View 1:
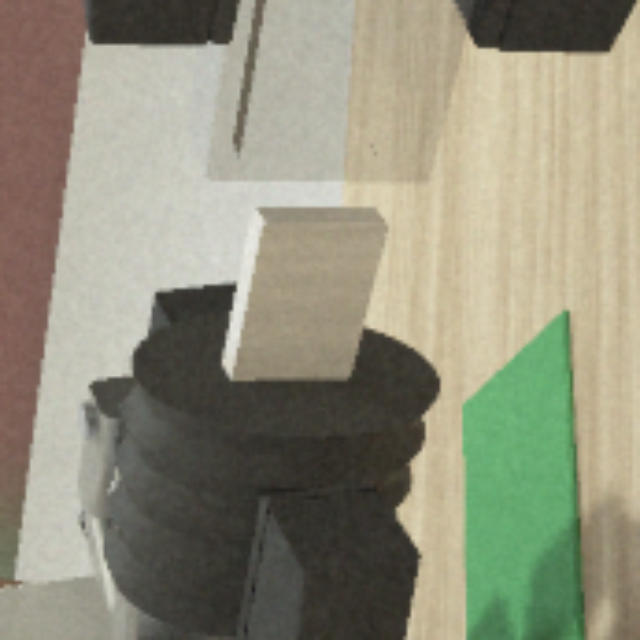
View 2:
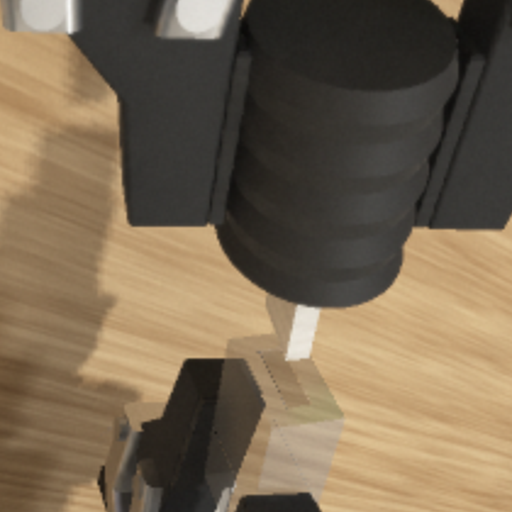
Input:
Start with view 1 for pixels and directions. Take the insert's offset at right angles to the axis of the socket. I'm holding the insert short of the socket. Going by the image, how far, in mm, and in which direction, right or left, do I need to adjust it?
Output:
2.5 mm, left
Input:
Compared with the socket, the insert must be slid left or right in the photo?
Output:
Left
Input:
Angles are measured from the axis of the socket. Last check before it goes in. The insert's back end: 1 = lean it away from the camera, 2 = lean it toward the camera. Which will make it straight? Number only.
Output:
1
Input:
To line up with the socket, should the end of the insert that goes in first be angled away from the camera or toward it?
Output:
toward
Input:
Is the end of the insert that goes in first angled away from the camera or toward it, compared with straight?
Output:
away
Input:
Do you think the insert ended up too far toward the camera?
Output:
No
